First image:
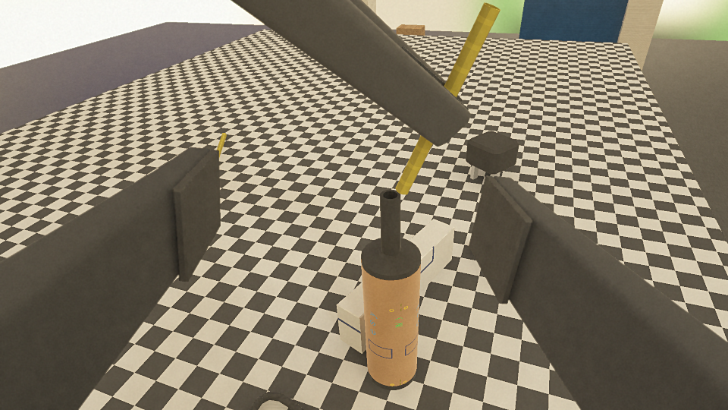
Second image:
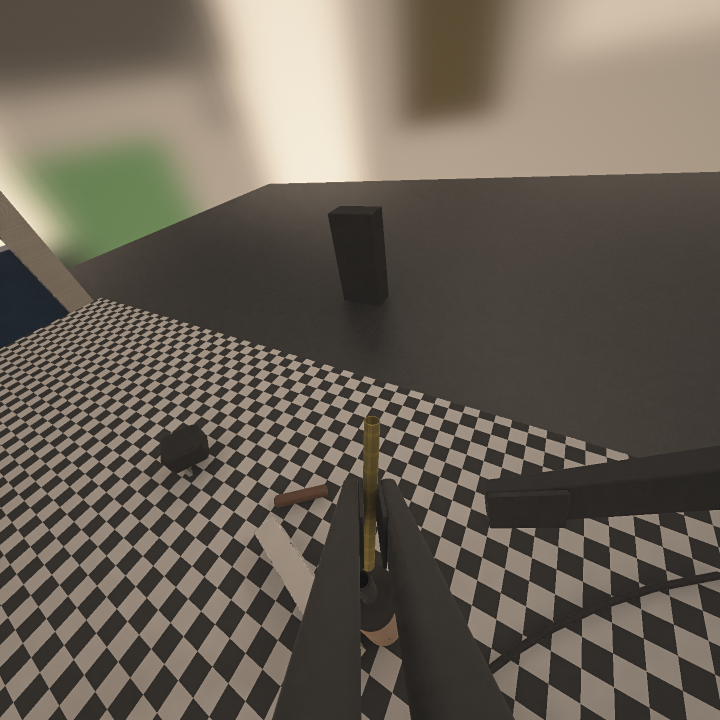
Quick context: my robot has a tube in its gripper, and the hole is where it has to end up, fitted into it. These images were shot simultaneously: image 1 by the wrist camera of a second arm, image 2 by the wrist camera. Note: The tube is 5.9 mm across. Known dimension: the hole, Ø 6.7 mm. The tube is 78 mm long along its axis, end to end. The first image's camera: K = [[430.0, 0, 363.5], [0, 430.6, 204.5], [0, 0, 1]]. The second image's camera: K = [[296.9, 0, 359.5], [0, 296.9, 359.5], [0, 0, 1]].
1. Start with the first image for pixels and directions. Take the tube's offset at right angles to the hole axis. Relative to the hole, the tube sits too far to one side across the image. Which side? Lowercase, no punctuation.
right

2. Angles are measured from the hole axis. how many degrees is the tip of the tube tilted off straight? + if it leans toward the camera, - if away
-4°

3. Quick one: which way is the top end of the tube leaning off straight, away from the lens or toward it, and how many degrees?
Toward the lens, 4°

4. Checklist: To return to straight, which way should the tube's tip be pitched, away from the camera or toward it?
The tip should be pitched 4° toward the camera.

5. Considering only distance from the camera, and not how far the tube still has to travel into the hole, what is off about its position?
It is too close to the camera

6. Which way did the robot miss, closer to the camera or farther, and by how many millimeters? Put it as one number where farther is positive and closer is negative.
-3 mm

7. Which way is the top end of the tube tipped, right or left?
It's tipped right.

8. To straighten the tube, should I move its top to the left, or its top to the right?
Top to the left

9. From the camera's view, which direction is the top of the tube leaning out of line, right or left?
Right
